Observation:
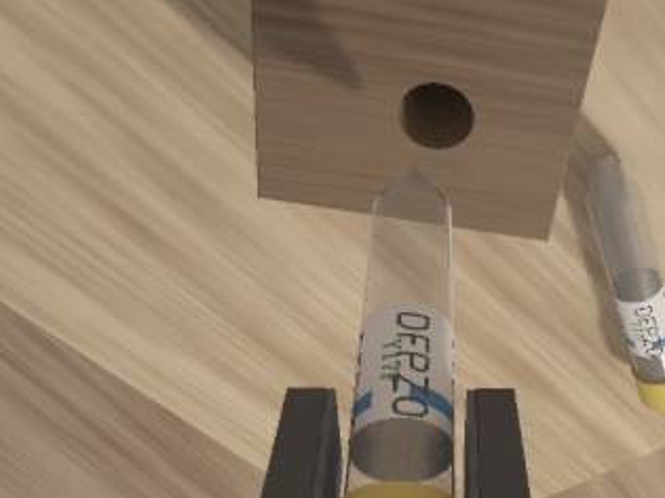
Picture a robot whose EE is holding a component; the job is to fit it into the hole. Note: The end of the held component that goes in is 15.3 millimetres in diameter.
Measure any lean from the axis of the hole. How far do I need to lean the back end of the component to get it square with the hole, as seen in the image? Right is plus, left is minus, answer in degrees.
-6°

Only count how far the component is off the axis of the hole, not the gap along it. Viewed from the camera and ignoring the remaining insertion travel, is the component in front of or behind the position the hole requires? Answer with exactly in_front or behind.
behind

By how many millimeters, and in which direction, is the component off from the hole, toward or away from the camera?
6.7 mm away from the camera

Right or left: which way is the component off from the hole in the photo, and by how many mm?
Left, 2.2 mm
